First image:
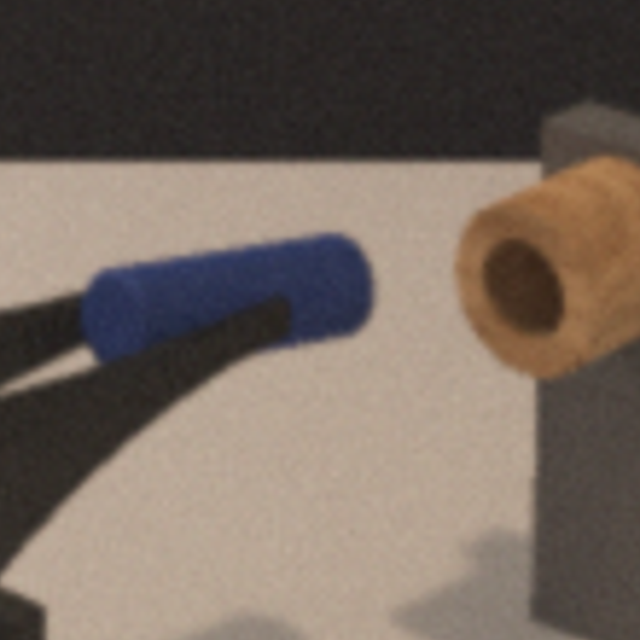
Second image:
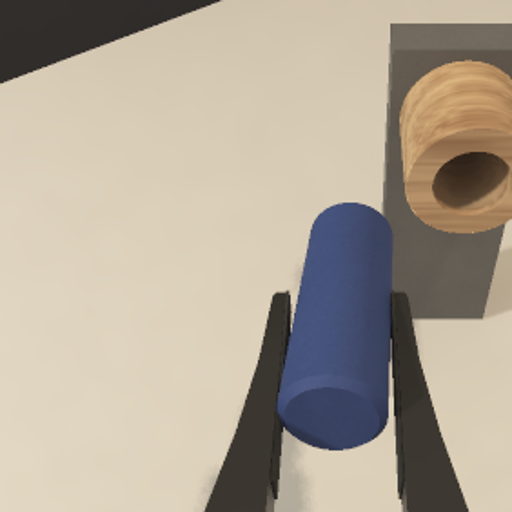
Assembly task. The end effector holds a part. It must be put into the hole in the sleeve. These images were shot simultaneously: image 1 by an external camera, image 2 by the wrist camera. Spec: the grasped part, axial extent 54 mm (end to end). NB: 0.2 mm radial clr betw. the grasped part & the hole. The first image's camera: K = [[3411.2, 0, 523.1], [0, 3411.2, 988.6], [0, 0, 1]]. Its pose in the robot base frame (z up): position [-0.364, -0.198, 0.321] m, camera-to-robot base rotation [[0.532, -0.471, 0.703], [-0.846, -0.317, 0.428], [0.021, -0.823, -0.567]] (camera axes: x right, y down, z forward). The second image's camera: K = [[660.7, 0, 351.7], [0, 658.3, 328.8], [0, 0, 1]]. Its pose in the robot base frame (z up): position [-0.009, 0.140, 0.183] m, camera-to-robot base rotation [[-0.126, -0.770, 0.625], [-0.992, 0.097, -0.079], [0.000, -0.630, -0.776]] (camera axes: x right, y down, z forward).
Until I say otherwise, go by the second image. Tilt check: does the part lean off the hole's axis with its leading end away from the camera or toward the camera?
Away
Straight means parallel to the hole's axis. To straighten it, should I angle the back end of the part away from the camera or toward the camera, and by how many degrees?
Away from the camera, 10 degrees
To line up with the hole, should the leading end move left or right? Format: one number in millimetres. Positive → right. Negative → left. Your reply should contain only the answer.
28.4
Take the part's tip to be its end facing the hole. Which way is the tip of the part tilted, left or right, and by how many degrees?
Right, 2 degrees
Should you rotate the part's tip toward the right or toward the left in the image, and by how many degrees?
Toward the left, 2°
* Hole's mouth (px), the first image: [522, 291]
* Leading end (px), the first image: [343, 284]
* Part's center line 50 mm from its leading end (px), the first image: [131, 321]
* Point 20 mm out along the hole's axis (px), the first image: [448, 325]
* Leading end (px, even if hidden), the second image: [351, 234]
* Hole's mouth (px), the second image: [472, 184]
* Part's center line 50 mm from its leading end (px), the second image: [333, 400]
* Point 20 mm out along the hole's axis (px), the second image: [482, 243]
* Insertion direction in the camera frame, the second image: [0.00, -0.78, 0.63]
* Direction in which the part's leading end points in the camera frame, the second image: [0.06, -0.66, 0.75]
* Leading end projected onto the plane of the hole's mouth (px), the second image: [351, 191]
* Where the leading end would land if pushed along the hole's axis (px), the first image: [399, 259]
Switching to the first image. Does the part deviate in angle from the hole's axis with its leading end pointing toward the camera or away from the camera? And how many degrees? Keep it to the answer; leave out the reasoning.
Away, 2°
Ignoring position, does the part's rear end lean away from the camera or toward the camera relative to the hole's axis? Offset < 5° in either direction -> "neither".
neither
